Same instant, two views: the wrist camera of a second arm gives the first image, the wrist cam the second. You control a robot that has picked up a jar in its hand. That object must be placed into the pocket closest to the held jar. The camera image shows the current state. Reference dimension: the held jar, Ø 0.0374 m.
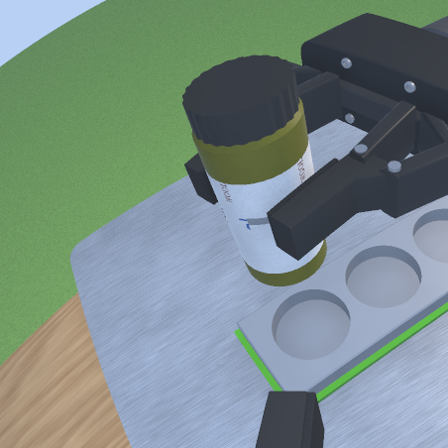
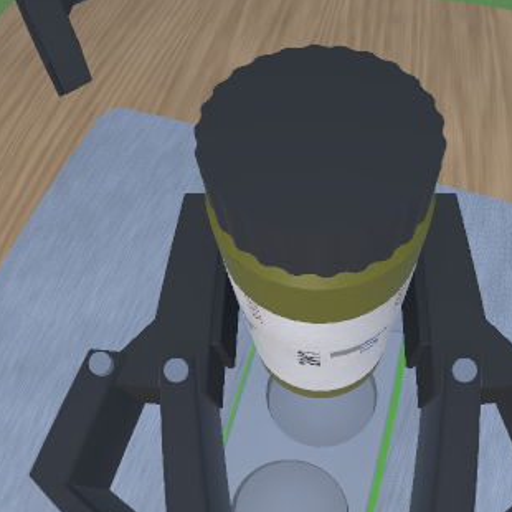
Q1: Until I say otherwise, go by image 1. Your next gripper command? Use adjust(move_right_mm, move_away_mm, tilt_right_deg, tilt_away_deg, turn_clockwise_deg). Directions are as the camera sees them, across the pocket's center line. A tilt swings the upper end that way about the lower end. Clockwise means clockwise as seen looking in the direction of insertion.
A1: adjust(1.4, 1.5, 0, 0, 0)
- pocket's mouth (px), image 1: (310, 323)
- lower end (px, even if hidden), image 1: (286, 254)
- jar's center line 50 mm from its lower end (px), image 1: (263, 175)
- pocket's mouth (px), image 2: (321, 393)
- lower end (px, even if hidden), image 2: (320, 338)
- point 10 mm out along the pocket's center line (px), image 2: (321, 388)
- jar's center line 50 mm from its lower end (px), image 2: (320, 262)
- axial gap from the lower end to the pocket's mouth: 6.95 cm
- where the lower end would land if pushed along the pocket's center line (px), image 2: (320, 388)
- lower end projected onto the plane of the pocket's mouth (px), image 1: (308, 325)
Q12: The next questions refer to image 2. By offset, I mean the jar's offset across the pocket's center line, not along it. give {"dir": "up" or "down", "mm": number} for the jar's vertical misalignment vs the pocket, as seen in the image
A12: {"dir": "up", "mm": 2.0}
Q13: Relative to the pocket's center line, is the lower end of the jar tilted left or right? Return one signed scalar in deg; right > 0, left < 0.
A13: 0.1
